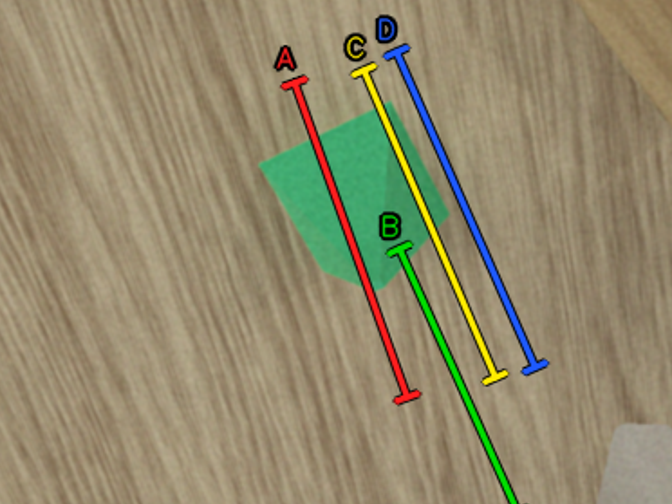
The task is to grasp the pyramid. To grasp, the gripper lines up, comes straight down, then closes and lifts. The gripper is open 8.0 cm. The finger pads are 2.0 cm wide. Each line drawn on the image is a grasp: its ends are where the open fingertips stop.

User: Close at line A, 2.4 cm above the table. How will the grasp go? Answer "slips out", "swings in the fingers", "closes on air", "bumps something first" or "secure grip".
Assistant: secure grip
